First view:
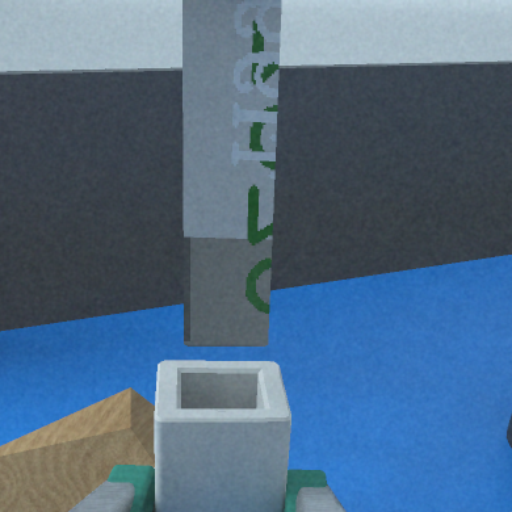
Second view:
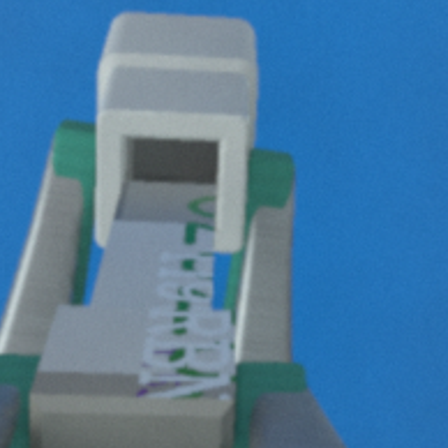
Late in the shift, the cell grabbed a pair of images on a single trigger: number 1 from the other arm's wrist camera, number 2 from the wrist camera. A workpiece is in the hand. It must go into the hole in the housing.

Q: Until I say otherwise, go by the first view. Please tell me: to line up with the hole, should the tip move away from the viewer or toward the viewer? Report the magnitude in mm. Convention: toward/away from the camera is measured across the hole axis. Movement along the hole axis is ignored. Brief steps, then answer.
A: The first view: tip at [224, 333], hole at [221, 387]
The second view: tip at [168, 225], hole at [171, 184]
Let g be the gap along the axis, d the offset away from the first view's camera, and s the offset to the right in the first view
s ≈ 0.1 mm
In the first view it looks 7.5 mm out along the axis: 0.89 g + 0.46 d = 7.5
In the second view it looks 5.0 mm out along the axis: 0.37 g - 0.93 d - 0.01 s = 5.0
Solving: g = 9.3 mm, d = -1.7 mm
Answer: Away, 1.7 mm

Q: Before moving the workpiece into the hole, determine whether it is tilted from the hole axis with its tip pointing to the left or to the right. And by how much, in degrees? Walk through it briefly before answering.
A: Tip at [224, 333]
30 mm back along its center line: [228, 107]
If it were straight, that would be at [231, 109]
The difference has a component of 3.8 px to the left
At about 8.2 px/mm, that's 3.8 / 8.2 = 0.5 mm
Its back end leans asin(0.5 / 30) = 1° that way, so its tip points to the right
Answer: Right, 1°

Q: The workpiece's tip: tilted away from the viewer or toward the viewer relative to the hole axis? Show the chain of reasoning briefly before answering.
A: If it were straight, the workpiece would be seen about 66° from end-on
It's seen about 70° from end-on
Its back end leans 70 - 66 = 4° away from the viewer, so its tip points toward the viewer
Answer: Toward

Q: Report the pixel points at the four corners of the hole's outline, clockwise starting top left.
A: [181, 369], [258, 370], [265, 406], [180, 406]

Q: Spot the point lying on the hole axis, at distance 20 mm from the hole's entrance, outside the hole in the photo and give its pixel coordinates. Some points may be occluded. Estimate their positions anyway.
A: [225, 256]

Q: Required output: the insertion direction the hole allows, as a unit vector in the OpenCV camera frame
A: [-0.10, 0.89, 0.44]

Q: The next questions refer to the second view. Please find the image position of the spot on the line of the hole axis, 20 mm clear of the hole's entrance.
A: [165, 248]

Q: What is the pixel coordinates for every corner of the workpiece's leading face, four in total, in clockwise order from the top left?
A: [127, 183], [212, 187], [209, 266], [125, 262]

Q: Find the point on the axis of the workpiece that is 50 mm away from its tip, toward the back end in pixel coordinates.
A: [140, 418]

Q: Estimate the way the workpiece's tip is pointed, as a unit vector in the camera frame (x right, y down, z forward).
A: [-0.09, -0.33, 0.94]

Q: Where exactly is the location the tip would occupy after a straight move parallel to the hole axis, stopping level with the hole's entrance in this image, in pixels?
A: [171, 196]

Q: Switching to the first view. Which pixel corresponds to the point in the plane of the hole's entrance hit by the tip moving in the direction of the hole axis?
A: [222, 392]
